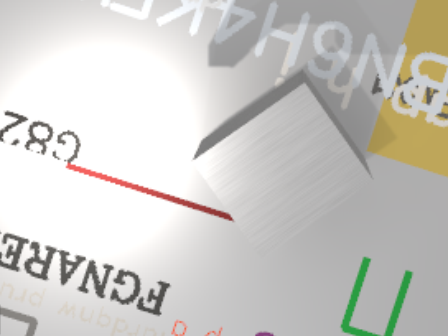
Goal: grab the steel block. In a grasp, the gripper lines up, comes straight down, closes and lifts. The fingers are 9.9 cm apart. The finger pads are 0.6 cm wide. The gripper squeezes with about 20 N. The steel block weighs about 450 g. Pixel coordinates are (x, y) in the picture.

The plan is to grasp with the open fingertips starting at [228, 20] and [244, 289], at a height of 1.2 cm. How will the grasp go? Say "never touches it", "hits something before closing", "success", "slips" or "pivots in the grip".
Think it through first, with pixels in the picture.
Way in: clear.
The fingers overlap it by 1.8 cm from their tips.
They meet a corner or a slope.
That's too steep for friction to hold.
Answer: slips
